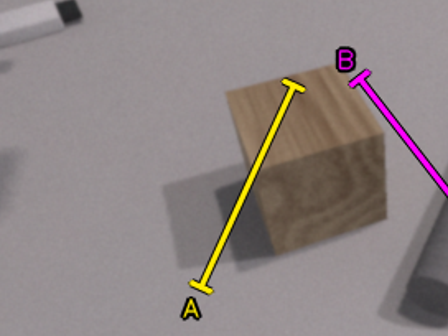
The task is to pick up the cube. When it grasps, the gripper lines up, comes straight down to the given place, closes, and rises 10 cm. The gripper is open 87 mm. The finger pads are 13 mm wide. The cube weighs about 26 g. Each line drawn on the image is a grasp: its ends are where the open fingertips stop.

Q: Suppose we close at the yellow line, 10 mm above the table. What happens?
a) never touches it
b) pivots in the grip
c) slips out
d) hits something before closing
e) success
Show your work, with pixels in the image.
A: Open fingertips: [201, 287] and [293, 85]
Way in: clear.
The fingers overlap it by 25 mm from their tips.
They meet a corner or a slope.
That's too steep for friction to hold.
Answer: c
